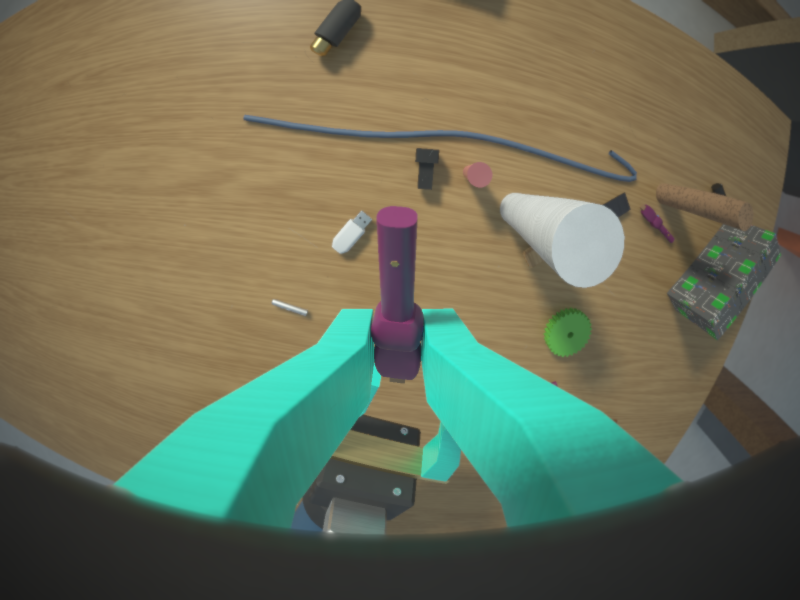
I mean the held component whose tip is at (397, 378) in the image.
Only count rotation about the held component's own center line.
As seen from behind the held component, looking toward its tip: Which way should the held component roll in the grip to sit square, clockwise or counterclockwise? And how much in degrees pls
counterclockwise, 8.5°
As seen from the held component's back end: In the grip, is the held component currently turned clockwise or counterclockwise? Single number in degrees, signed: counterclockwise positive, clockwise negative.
-8.5
